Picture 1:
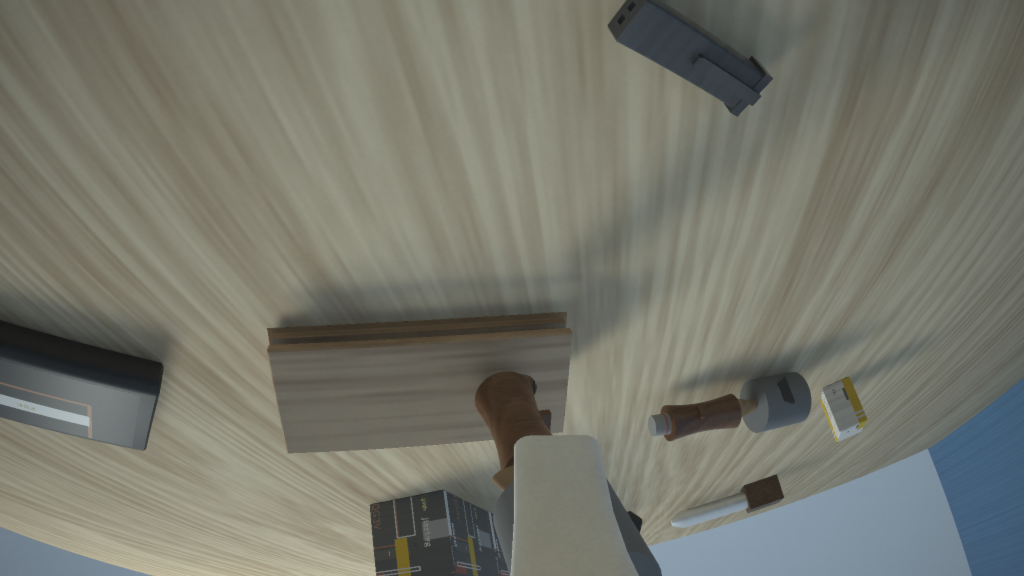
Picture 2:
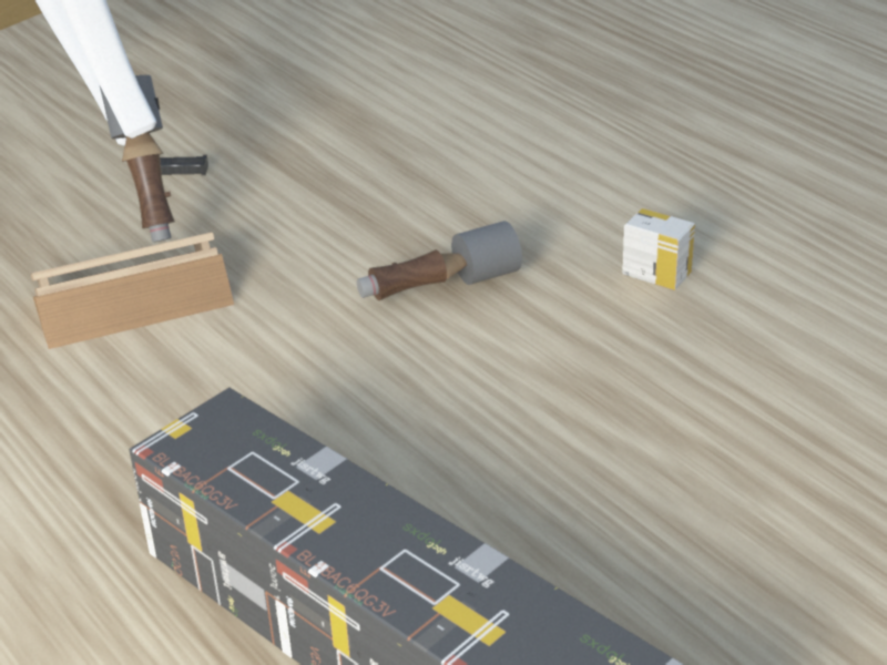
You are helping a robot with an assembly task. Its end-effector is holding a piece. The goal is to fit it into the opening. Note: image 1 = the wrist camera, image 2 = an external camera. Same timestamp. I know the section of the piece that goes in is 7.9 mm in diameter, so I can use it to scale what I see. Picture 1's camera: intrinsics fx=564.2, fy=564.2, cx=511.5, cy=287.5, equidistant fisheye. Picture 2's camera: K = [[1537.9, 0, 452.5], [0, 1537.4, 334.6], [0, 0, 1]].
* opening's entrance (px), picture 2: [177, 240]
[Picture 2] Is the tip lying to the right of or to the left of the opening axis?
left
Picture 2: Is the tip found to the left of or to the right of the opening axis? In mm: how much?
left, 5.8 mm
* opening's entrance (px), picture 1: [519, 389]
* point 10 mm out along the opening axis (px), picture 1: [529, 412]
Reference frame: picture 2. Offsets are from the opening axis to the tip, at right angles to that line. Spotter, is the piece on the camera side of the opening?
No
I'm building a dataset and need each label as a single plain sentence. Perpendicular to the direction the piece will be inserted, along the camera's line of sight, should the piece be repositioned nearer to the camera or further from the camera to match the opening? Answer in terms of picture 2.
It should be repositioned nearer to the camera.
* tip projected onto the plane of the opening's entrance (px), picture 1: [497, 381]
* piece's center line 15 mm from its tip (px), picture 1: [513, 418]
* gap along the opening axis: 1.4 mm
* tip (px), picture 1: [498, 384]
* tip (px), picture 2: [162, 240]
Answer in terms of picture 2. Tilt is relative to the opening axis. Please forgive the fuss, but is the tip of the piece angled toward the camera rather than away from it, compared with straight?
Yes
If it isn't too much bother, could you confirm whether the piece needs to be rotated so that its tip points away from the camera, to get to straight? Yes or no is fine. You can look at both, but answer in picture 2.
Yes
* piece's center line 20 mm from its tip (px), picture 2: [150, 192]
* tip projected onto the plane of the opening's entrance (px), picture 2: [162, 243]
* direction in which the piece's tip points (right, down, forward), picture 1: [-0.23, -0.34, 0.91]
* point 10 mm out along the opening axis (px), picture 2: [171, 216]
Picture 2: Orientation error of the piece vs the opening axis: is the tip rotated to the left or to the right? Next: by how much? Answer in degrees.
left, 1°
